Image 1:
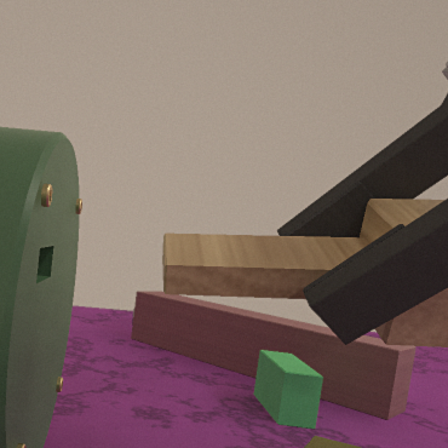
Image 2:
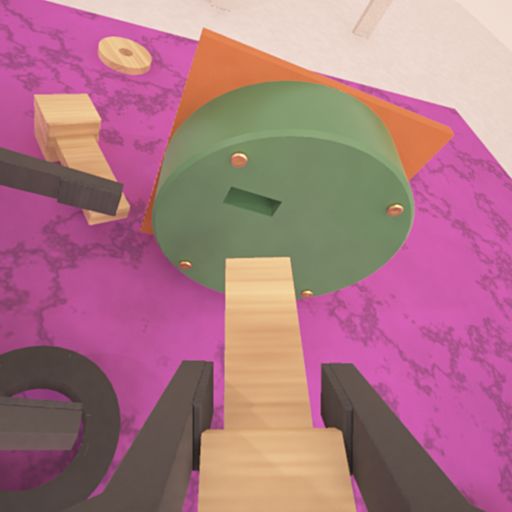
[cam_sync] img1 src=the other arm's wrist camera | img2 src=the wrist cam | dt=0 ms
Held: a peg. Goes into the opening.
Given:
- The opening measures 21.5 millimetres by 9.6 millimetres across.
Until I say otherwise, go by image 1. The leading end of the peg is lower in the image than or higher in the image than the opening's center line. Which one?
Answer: Higher

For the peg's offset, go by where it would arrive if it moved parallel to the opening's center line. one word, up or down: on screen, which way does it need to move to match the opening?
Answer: down

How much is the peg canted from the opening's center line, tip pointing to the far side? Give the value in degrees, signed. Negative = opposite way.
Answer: 0

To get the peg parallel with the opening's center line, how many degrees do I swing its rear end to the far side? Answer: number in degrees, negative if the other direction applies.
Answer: 0

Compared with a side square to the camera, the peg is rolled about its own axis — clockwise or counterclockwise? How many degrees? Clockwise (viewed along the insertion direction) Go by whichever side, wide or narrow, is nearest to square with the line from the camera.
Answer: Counterclockwise, 26°

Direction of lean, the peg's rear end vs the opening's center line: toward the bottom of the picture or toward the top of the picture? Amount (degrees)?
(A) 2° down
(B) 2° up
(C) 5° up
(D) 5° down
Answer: C

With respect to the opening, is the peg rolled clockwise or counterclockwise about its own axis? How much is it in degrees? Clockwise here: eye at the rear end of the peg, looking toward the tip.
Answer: Counterclockwise, 23°
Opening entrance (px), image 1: [45, 263]
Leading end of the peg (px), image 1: [163, 262]
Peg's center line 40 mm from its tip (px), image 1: [313, 266]
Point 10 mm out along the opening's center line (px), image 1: [80, 267]
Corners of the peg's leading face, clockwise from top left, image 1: [163, 235], [164, 265], [163, 291], [162, 259]
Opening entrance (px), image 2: [252, 202]
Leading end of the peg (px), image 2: [257, 265]
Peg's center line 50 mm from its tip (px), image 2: [267, 422]
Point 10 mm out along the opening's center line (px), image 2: [252, 221]
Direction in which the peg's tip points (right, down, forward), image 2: [0.00, -0.72, 0.69]
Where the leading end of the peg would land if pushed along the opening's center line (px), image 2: [256, 195]
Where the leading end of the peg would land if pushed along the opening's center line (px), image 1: [47, 248]

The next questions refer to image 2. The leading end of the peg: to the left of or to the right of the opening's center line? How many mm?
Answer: Right, 1.7 mm

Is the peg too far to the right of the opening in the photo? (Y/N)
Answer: Y

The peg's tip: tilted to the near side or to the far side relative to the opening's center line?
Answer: Far side

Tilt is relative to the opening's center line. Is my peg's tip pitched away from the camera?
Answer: Yes.
